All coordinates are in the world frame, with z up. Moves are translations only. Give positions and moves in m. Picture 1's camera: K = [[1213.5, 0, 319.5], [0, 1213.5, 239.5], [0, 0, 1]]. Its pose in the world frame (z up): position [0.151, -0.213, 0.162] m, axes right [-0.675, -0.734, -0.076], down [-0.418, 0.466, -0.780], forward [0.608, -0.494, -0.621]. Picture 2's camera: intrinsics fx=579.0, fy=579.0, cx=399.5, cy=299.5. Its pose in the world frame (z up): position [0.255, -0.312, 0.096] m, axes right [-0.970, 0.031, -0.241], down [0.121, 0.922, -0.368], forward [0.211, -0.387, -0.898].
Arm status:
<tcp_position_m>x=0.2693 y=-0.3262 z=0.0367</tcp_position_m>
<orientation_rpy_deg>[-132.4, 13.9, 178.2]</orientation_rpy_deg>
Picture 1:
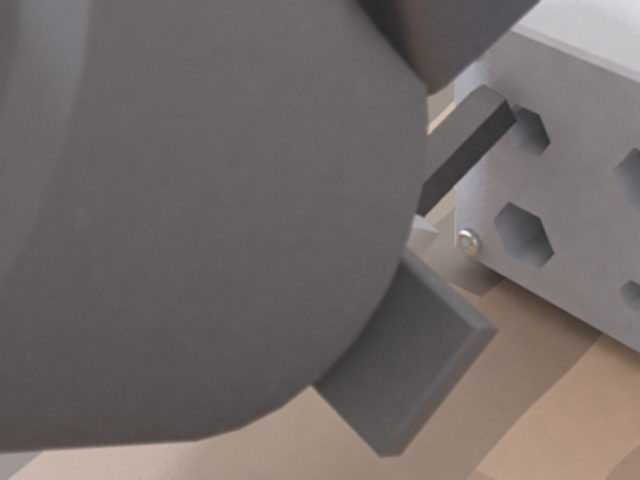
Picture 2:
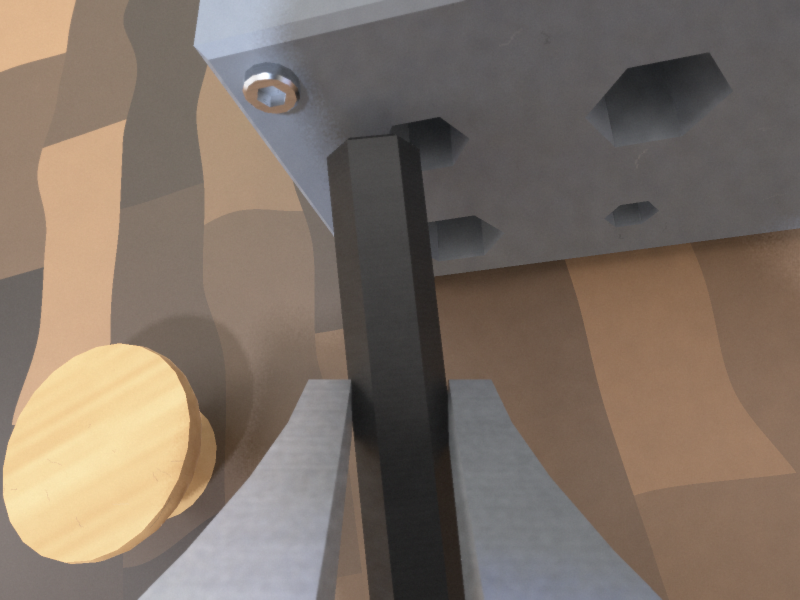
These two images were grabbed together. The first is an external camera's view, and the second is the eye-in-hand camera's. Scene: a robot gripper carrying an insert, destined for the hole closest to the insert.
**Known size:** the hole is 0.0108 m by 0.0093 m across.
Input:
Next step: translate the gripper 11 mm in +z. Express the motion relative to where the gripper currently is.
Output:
x=0.0000 y=0.0000 z=0.0110
